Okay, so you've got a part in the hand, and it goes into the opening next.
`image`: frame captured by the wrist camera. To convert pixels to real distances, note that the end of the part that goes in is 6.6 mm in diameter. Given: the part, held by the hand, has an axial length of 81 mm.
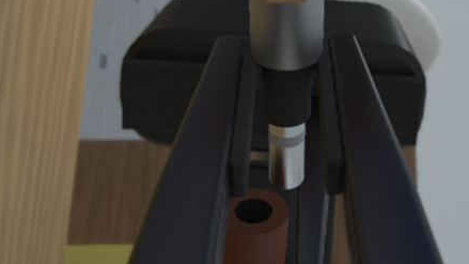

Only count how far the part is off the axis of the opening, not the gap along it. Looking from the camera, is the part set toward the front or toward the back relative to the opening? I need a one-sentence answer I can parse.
It is set toward the back.
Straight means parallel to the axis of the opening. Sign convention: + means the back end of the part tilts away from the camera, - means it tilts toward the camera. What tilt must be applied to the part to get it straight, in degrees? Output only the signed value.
+6
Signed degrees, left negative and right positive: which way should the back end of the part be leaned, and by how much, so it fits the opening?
+3°
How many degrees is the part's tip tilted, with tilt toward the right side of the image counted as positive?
3°
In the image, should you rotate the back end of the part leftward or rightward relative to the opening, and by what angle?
Rightward, 3°
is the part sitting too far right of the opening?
yes
